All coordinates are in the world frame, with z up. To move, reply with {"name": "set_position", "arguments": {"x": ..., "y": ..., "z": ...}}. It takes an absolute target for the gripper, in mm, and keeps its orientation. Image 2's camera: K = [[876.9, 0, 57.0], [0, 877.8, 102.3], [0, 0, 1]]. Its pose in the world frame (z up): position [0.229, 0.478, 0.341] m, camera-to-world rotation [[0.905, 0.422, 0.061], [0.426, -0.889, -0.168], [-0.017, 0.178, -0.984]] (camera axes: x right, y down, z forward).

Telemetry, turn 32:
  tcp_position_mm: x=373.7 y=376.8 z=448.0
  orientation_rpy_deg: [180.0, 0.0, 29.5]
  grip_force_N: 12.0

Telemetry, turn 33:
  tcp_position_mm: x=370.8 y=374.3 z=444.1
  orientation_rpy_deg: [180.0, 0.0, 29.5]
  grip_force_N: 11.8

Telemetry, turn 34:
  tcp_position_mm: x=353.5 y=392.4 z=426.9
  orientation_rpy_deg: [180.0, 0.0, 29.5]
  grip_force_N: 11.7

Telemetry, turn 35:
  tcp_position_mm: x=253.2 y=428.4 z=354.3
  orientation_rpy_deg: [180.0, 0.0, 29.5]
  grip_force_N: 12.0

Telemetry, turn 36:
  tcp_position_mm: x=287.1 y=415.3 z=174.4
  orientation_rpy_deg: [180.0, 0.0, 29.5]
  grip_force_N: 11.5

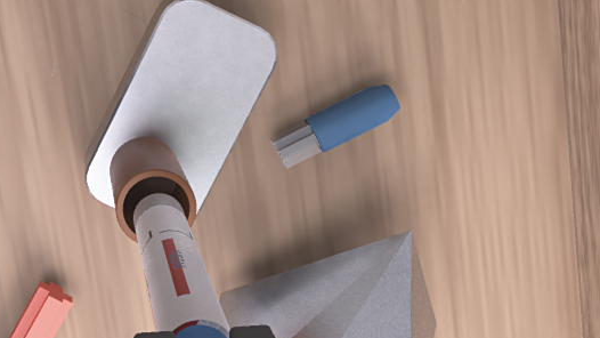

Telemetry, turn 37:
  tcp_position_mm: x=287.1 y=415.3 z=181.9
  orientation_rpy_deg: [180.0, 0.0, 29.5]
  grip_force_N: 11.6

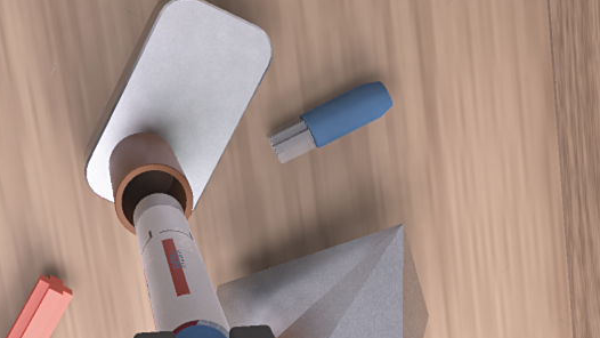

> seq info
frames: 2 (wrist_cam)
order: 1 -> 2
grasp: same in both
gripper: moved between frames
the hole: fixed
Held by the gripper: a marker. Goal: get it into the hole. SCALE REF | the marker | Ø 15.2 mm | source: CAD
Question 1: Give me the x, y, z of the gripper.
x=287.1 y=415.3 z=181.9

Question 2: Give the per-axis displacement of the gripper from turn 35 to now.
x=33.9 y=-13.1 z=-172.4
